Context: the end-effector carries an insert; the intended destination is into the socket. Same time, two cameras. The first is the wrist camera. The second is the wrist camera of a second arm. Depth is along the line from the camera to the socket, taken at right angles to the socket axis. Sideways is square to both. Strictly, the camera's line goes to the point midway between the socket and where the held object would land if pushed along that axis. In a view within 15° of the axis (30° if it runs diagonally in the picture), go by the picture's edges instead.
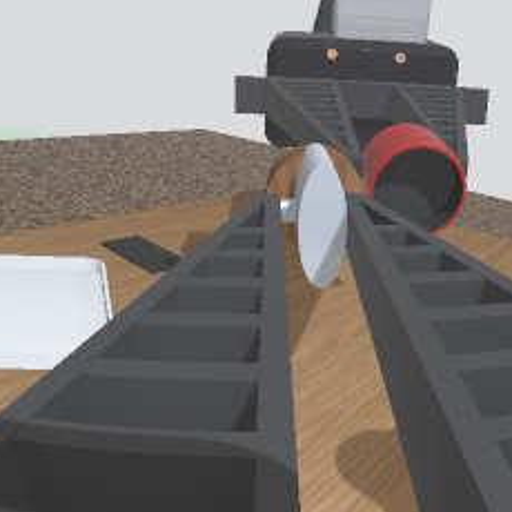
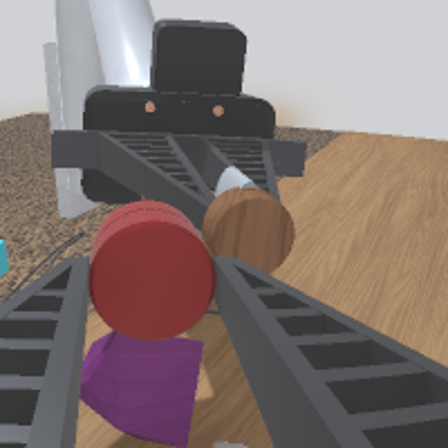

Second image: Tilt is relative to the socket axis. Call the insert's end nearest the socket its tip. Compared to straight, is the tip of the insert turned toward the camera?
No
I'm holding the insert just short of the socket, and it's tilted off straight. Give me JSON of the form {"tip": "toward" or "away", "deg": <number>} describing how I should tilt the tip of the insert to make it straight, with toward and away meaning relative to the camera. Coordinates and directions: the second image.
{"tip": "toward", "deg": 4.5}
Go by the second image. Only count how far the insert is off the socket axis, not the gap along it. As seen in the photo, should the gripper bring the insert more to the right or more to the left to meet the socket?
It should bring it more to the left.
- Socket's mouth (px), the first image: [418, 192]
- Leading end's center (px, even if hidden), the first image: [312, 188]
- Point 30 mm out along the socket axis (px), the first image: [444, 238]
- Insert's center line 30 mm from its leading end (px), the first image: [322, 227]
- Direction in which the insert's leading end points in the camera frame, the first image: [0.00, -0.22, 0.98]
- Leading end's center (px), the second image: [254, 239]
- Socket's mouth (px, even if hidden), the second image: [146, 253]
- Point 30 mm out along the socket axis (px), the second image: [140, 226]
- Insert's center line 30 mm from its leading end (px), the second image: [228, 209]
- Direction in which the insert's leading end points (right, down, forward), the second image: [0.04, 0.26, -0.97]
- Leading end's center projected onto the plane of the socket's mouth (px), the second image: [259, 244]
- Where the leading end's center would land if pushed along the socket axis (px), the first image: [311, 180]
